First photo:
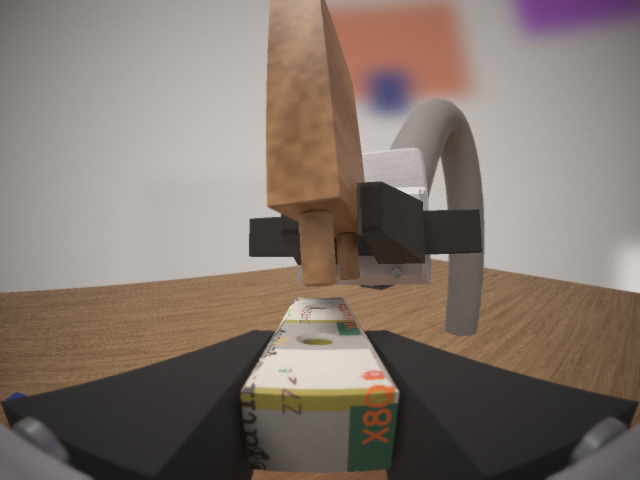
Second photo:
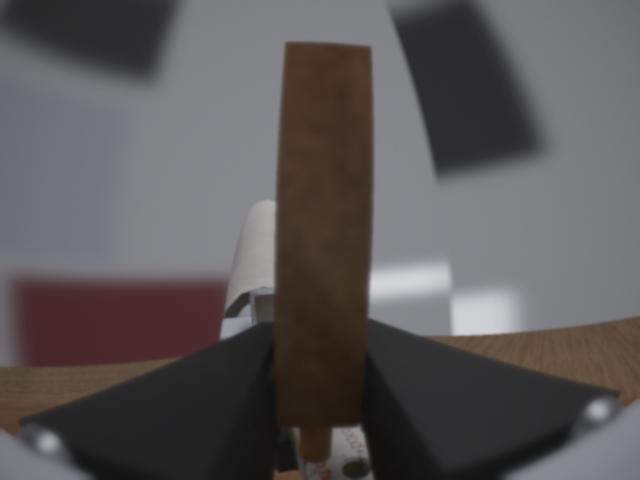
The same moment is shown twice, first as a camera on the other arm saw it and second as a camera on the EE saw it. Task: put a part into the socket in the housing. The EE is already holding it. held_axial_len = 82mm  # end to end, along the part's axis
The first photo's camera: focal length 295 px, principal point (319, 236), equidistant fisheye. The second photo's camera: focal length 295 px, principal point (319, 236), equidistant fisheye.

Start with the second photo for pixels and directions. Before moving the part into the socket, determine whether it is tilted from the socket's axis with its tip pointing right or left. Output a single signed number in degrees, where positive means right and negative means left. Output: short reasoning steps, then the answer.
Tip at (314, 409)
50 mm back along its center line: (318, 230)
If it were straight, that would be at (302, 230)
The difference has a component of 16.1 px right
At about 4.1 px/mm, that's 16.1 / 4.1 = 3.9 mm
Its tail end leans asin(3.9 / 50) = 4° that way, so its tip points left
Final answer: -4
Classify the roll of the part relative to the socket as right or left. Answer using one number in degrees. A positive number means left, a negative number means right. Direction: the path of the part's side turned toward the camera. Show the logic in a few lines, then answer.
Across its tip, its midline runs from (302, 409) to (326, 409)
Matched to the socket, that would run from (302, 411) to (326, 407)
So it's rolled about 15° left
Final answer: 15
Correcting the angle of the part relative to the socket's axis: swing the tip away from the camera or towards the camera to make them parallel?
towards
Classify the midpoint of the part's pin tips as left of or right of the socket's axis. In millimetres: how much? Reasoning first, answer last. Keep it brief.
Tip at (314, 409), socket at (331, 429)
Gap along the axis ≈ 9.9 mm
Pushed straight in, it lands at (316, 435)
Its miss has a component of 16.0 px left
Scale that way ≈ 3.37 px/mm
Offset = 16.0 / 3.37 = 4.7 mm
Final answer: 4.7 mm left
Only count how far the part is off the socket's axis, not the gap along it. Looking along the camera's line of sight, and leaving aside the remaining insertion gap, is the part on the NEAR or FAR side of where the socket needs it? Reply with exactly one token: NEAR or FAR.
NEAR
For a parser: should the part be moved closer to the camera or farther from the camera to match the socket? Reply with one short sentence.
It should be moved farther from the camera.
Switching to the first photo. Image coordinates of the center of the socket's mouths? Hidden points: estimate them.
(318, 319)
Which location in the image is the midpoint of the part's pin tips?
(338, 281)
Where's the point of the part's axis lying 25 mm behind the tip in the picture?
(331, 192)
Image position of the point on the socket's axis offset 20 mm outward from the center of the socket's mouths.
(318, 244)
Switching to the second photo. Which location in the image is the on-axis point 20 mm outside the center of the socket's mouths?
(329, 373)
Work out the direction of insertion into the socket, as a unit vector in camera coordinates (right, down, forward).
[0.05, 1.00, 0.00]
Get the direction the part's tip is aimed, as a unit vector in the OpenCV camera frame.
[-0.03, 1.00, 0.04]
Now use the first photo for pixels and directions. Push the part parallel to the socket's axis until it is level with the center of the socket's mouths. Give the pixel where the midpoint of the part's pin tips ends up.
(338, 317)
